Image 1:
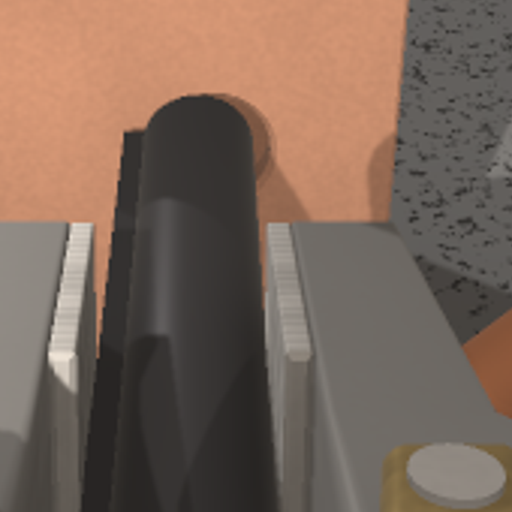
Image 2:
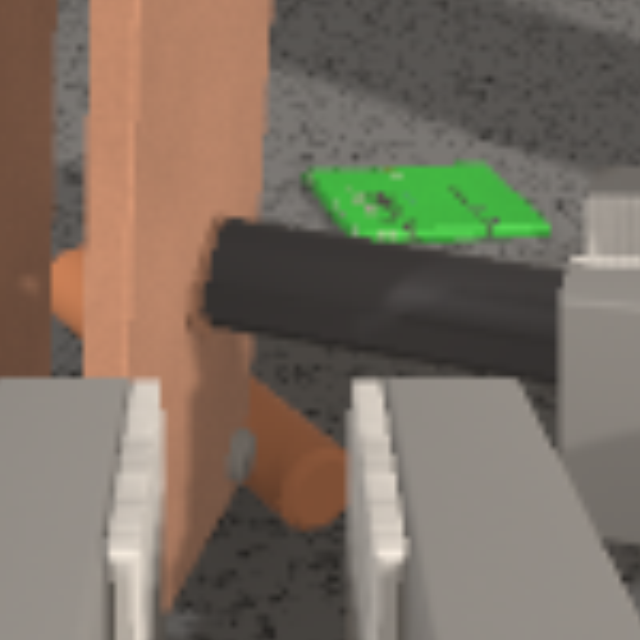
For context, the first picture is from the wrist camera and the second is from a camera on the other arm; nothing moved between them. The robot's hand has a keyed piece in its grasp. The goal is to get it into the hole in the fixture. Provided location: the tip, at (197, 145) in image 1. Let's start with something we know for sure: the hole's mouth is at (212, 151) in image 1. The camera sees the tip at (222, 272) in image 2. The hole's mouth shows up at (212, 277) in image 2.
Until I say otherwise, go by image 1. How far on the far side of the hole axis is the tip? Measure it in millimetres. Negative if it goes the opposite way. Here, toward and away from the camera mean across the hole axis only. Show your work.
Image 1: tip at (197, 145), hole at (212, 151)
Image 2: tip at (222, 272), hole at (212, 277)
Let g be the gap along the axis, d the offset away from image 1's camera, and s the offset to the right in image 1
s ≈ -1.4 mm
In image 1 it looks -0.7 mm out along the axis: 0.46 g + 0.89 d + 0.01 s = -0.7
In image 2 it looks 0.9 mm out along the axis: 0.97 g + 0.11 d + 0.21 s = 0.9
Solving: g = 1.4 mm, d = -1.5 mm
So: -1.5
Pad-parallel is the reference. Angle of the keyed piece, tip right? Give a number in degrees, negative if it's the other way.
1
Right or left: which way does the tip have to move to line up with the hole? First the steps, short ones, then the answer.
Tip at (197, 145), hole at (212, 151)
Gap along the axis ≈ 1.5 mm
Pushed straight in, it lands at (197, 138)
Its miss has a component of 14.7 px left
Scale that way ≈ 10.29 px/mm
Offset = 14.7 / 10.29 = 1.4 mm
So: Right
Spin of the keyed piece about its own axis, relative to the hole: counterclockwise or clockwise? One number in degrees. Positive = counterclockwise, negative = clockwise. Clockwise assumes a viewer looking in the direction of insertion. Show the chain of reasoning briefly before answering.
Across its tip, its midline runs from (133, 144) to (262, 145)
Matched to the hole, that would run from (133, 143) to (262, 146)
So it's rolled about 1° counterclockwise
So: 1
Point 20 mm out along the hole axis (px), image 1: (216, 261)
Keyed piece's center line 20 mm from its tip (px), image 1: (196, 255)
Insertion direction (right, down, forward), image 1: [0.00, -0.38, 0.92]
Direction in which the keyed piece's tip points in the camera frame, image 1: [0.02, -0.38, 0.92]
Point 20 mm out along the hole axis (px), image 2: (417, 310)
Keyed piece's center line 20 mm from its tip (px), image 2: (430, 306)
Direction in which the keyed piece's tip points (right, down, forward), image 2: [-0.96, -0.14, 0.24]
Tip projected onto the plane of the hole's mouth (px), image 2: (208, 270)
